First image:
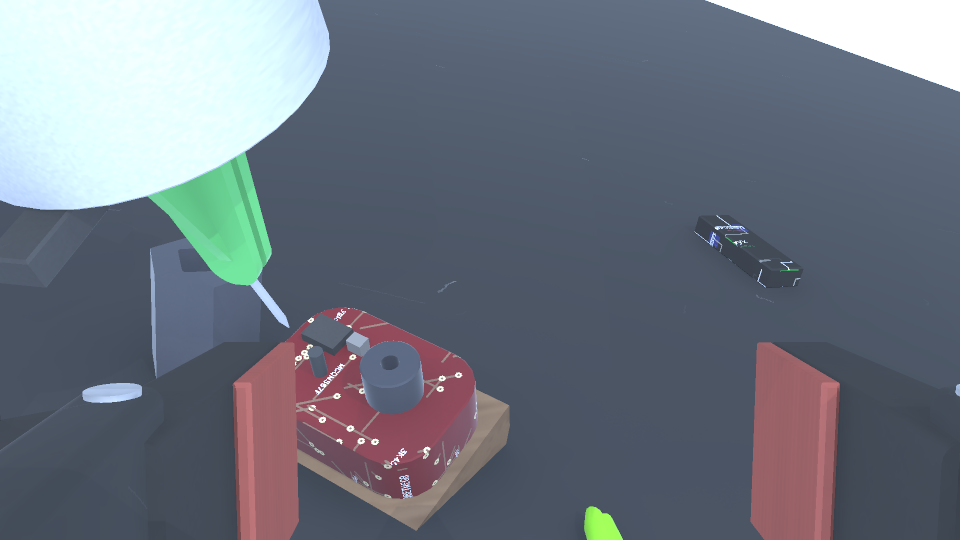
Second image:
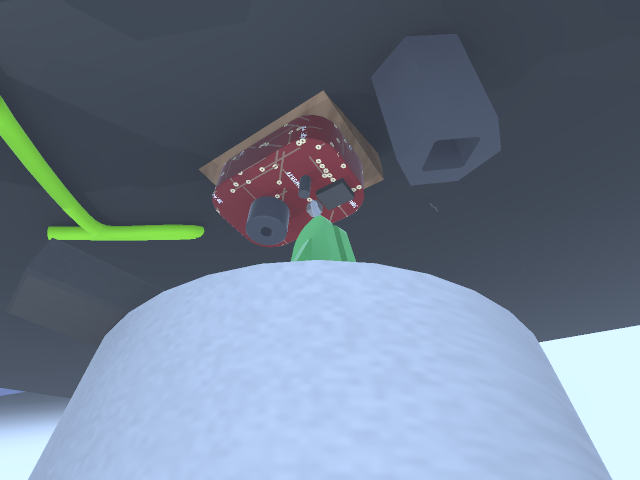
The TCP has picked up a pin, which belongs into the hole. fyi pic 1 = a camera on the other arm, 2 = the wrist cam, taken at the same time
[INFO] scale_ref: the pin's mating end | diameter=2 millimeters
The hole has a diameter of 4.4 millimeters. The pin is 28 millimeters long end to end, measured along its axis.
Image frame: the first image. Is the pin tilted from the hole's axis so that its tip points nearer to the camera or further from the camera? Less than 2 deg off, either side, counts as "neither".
nearer

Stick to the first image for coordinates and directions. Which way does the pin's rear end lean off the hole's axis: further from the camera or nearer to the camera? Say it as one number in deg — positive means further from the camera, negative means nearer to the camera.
7.8

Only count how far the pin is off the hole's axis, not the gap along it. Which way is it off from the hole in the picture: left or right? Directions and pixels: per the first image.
Left

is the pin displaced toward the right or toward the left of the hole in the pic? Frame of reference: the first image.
toward the left

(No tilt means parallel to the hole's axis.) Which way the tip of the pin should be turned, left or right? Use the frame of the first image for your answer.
It should be turned to the left.

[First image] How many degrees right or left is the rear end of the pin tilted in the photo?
17.8° left.

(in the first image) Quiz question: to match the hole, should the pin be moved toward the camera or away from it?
Toward it

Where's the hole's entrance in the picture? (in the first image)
x=389, y=362

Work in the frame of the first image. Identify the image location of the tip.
x=288, y=327

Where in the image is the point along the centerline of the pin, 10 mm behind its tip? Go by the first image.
x=266, y=298

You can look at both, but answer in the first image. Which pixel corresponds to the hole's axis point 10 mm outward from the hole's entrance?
x=384, y=334

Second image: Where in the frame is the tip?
x=312, y=200

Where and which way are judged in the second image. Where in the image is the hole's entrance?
x=266, y=231

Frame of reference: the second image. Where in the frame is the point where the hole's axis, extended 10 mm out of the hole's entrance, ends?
x=262, y=253

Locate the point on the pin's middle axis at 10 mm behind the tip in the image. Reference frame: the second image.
x=316, y=214

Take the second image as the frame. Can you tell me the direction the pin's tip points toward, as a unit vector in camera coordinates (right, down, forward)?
[-0.13, -0.48, 0.87]

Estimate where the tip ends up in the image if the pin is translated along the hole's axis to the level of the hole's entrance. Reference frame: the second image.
x=313, y=189

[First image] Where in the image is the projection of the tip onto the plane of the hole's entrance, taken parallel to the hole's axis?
x=292, y=341

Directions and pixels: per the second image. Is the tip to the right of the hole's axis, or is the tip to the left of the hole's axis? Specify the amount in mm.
13.1 mm right

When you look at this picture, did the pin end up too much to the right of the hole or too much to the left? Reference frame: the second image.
right
